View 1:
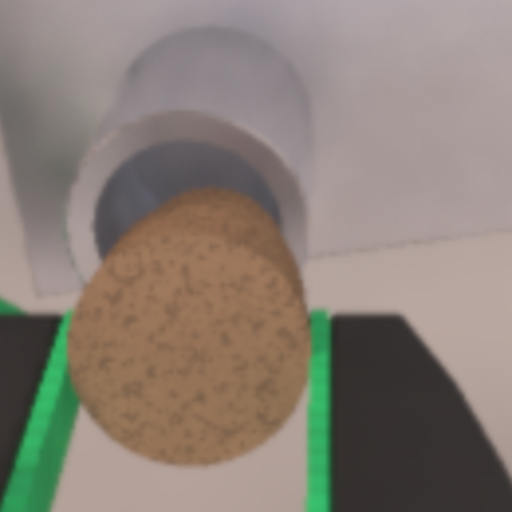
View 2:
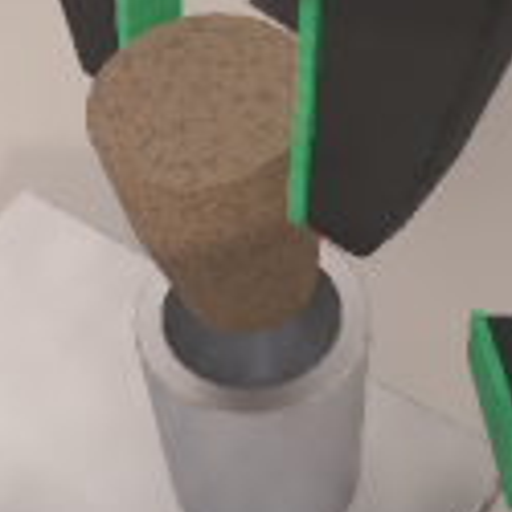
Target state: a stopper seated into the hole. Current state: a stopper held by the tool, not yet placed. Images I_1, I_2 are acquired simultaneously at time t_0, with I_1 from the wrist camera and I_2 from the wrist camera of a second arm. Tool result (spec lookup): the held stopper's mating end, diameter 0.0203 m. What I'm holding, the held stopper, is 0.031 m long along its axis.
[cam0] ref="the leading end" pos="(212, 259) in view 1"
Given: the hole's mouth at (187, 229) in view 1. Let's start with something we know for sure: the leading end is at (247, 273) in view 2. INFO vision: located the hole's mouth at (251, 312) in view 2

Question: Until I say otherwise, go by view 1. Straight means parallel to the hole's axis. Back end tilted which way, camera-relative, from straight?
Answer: Toward the camera.

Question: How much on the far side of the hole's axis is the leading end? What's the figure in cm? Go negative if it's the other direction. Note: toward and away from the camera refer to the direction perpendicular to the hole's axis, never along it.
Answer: 0.18

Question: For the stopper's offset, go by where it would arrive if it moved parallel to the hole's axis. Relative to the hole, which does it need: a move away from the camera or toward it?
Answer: toward

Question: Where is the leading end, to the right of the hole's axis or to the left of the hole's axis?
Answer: Right

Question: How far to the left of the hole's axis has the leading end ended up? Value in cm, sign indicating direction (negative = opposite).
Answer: -0.32
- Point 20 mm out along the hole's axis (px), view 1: (170, 304)
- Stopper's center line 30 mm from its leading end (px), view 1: (190, 348)
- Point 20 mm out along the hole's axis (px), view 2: (241, 197)
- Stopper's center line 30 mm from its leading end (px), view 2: (201, 101)
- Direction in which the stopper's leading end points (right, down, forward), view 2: [0.12, 0.58, 0.81]
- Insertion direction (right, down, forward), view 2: [0.03, 0.65, 0.76]
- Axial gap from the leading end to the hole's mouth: 0.26 cm
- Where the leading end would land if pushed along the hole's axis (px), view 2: (248, 286)
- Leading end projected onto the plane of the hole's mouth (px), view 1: (213, 250)
